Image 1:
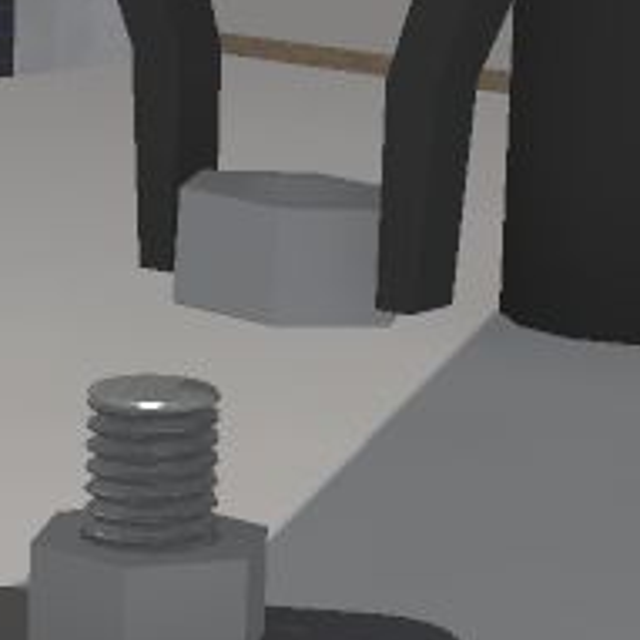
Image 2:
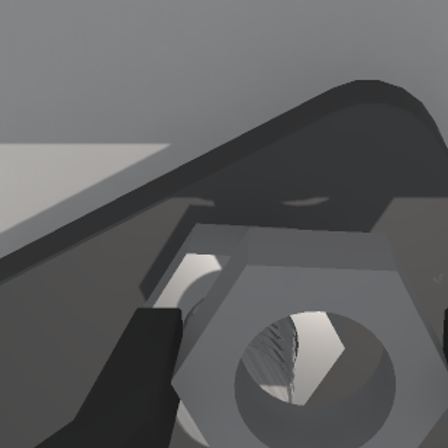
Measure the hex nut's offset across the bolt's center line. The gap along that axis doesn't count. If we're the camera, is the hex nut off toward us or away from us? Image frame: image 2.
toward us
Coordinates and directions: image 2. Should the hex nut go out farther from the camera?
Yes
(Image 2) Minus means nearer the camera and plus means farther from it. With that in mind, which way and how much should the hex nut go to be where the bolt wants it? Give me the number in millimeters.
+13.4 mm
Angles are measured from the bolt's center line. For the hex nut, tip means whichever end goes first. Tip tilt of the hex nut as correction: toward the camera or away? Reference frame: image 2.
As correction, the tip should be tilted 2° toward the camera.
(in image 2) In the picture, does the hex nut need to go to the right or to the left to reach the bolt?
It needs to go to the left.
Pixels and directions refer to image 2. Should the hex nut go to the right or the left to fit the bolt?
It should go to the left.
